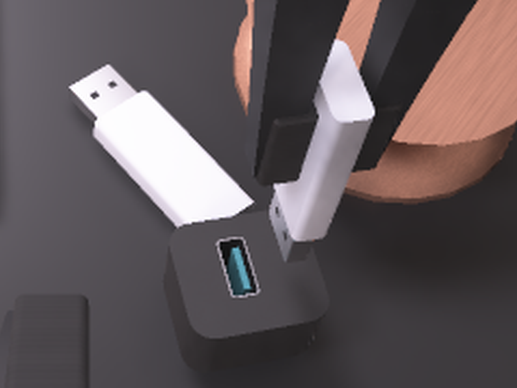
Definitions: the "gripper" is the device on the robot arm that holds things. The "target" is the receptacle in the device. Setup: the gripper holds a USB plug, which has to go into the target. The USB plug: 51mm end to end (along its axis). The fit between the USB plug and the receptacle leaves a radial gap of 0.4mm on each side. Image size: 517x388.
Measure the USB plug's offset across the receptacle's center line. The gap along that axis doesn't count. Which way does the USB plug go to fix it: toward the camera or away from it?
Toward the camera, 5.1 mm.
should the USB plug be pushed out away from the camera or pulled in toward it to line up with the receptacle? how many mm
pulled in toward the camera, 5.1 mm
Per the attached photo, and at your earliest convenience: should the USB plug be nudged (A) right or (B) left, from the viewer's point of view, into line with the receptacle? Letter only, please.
B
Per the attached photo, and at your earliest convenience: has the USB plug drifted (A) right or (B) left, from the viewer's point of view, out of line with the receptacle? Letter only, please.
A
